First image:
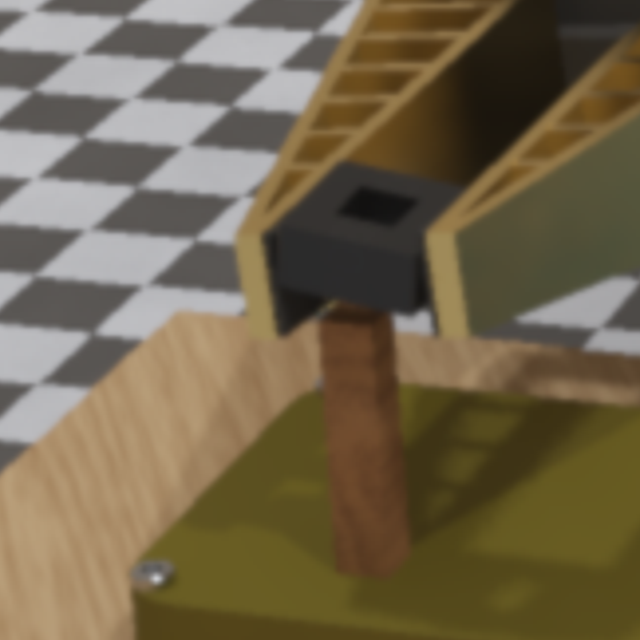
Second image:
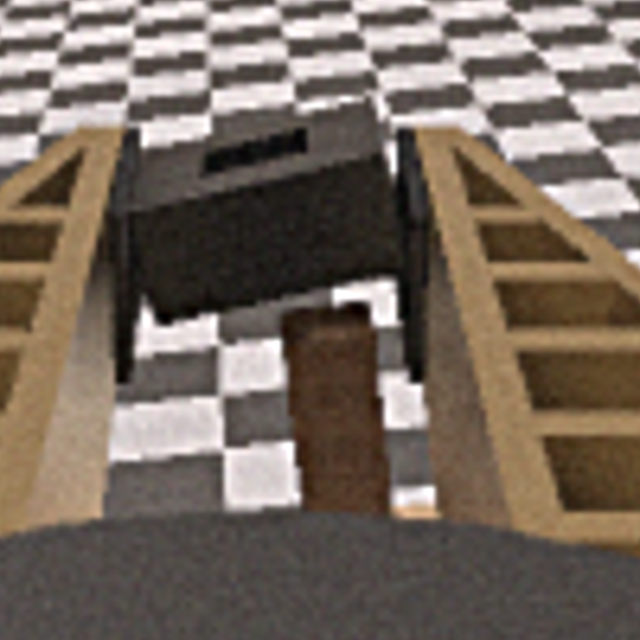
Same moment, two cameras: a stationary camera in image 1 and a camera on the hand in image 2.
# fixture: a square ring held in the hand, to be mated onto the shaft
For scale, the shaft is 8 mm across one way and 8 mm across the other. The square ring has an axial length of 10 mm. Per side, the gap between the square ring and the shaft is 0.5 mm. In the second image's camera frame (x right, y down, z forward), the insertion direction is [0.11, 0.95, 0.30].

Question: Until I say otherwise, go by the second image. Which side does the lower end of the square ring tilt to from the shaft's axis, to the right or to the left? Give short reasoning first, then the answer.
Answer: Lower end at (283, 261)
10 mm back along its center line: (254, 149)
If it were straight, that would be at (269, 148)
The difference has a component of 15.4 px to the left
At about 12.1 px/mm, that's 15.4 / 12.1 = 1.3 mm
Its rear end leans asin(1.3 / 10) = 7° that way, so its lower end points to the right
Answer: Right
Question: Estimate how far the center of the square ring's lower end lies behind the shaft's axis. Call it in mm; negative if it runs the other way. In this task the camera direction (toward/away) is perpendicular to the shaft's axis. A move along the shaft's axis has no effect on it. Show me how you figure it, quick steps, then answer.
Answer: The second image: lower end at (283, 261), shaft at (325, 321)
The first image: lower end at (375, 269), shaft at (355, 312)
Let g be the gap along the axis, d the offset away from the second image's camera, and s the offset to the right in the second image
s ≈ -3.0 mm
In the second image it looks 5.4 mm out along the axis: 0.93 g + 0.38 d = 5.4
In the first image it looks 5.7 mm out along the axis: 0.92 g - 0.36 d + 0.16 s = 5.7
Solving: g = 6.3 mm, d = -1.1 mm
Answer: -1.1
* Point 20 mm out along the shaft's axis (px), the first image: (345, 178)
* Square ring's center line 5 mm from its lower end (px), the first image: (376, 237)
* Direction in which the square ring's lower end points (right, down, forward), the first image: [-0.06, 0.91, 0.40]
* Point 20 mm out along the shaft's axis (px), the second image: (300, 98)
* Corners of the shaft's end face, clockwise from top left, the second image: (277, 310), (368, 299), (376, 333), (281, 345)
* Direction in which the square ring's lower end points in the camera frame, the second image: [0.24, 0.94, 0.24]
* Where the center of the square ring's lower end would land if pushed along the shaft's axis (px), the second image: (291, 331)
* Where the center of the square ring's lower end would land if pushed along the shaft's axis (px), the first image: (378, 311)
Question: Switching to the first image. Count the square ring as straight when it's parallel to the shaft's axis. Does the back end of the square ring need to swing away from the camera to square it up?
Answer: Yes
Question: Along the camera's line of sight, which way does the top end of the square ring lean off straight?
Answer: Toward the camera
